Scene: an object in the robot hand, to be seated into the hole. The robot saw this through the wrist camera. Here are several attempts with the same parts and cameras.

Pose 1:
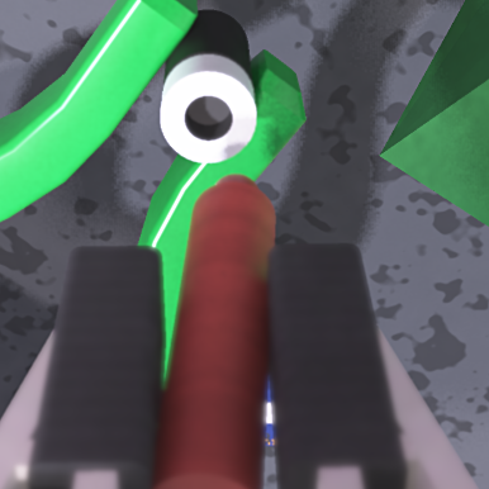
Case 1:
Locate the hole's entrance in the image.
[208, 118]

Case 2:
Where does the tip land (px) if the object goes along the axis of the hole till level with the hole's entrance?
[234, 154]

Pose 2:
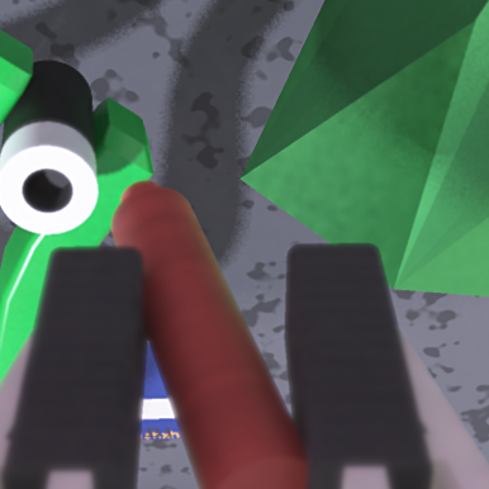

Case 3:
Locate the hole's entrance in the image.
[47, 191]

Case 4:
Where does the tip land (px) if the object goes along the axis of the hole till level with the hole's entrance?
[140, 181]

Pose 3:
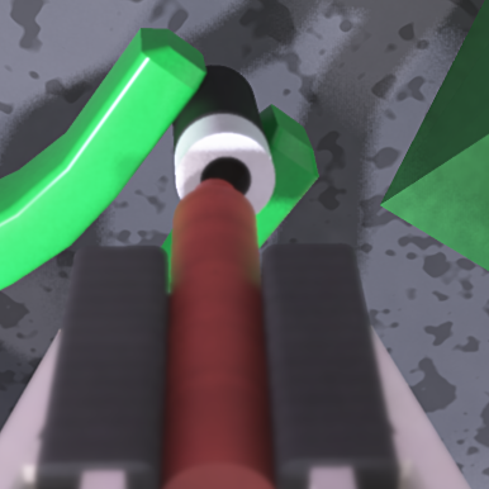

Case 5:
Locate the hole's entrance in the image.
[225, 180]

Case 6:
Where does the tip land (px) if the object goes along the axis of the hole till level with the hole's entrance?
[213, 189]

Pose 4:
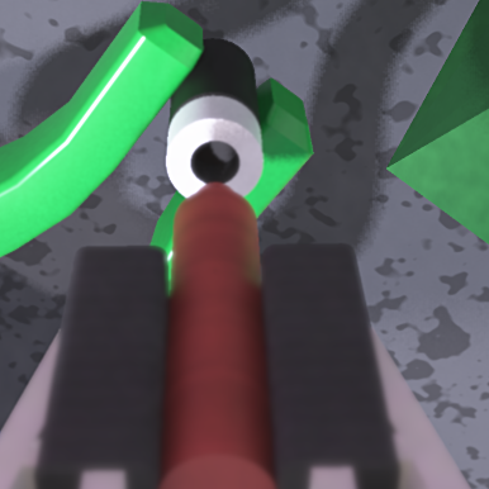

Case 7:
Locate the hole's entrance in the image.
[214, 163]

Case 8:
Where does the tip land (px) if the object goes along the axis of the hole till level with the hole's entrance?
[214, 175]

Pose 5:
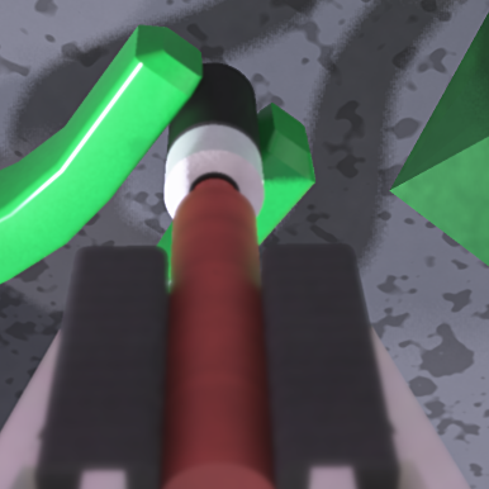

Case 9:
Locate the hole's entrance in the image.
[214, 194]

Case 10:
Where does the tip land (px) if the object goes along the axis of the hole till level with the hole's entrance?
[214, 194]

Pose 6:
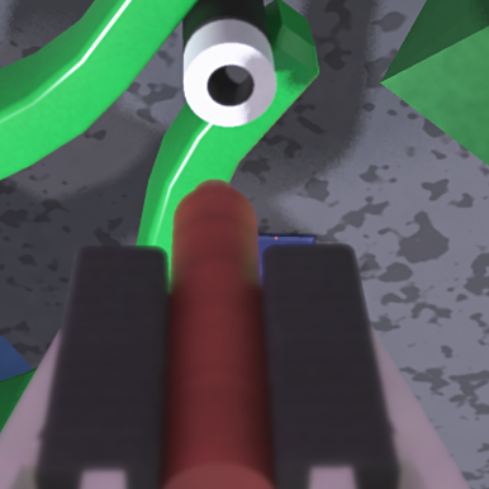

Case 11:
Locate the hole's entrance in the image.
[230, 85]

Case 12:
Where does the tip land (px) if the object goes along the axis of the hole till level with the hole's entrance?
[209, 119]

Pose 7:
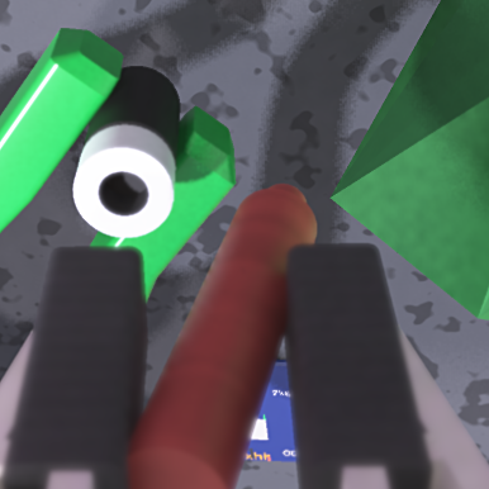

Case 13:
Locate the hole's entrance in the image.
[123, 193]

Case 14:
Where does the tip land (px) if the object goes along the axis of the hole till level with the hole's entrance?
[283, 195]
